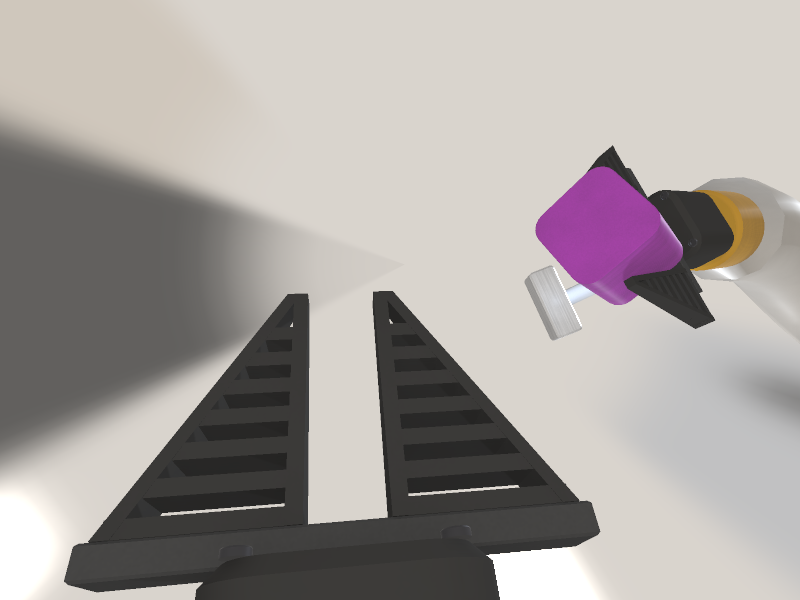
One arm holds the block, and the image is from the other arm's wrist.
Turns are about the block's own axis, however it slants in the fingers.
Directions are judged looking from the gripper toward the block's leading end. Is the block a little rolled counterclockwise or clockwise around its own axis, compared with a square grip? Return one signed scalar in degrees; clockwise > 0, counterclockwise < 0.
15
